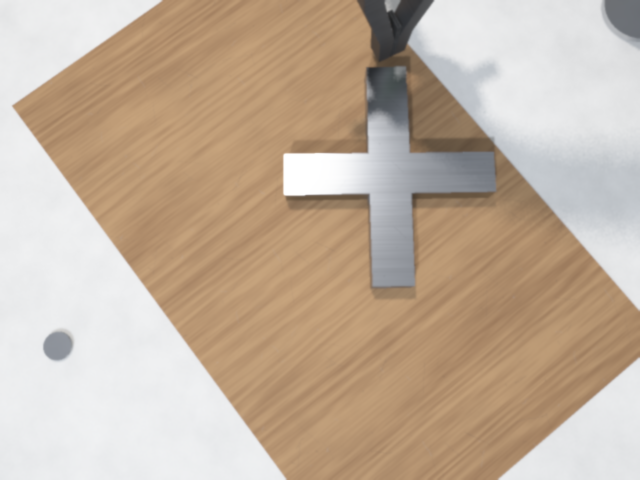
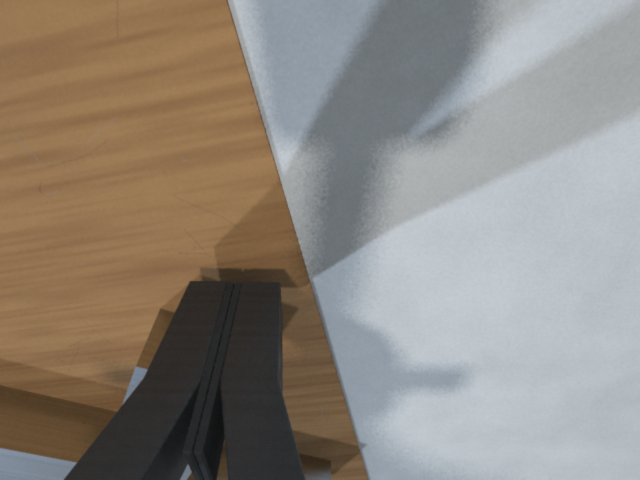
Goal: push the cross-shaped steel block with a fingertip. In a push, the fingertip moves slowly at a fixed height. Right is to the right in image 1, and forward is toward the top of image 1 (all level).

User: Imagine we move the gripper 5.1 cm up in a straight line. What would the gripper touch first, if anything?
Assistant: Nothing
